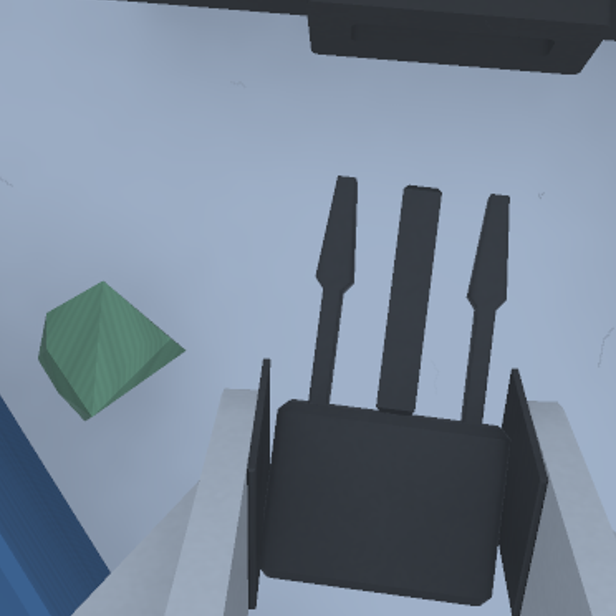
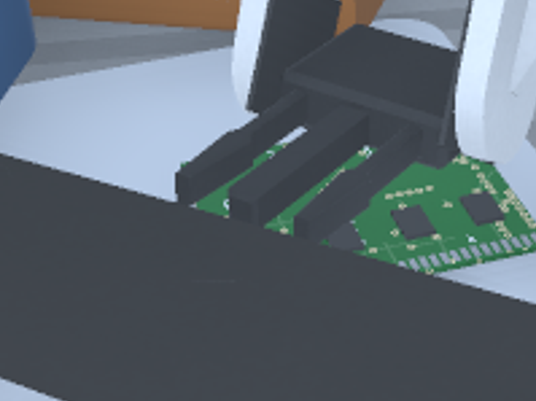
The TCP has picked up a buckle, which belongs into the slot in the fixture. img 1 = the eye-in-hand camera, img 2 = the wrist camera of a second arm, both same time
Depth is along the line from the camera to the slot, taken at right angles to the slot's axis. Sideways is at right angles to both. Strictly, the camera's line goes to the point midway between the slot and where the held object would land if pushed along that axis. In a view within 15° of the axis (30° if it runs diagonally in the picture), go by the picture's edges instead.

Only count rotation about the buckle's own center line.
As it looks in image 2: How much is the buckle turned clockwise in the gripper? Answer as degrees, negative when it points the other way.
5
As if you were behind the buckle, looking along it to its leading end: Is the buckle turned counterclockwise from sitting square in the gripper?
Yes
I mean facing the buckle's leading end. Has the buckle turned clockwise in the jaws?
Yes
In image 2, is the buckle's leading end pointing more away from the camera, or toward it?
Toward
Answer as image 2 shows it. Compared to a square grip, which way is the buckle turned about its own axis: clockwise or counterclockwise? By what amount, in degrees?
5° clockwise
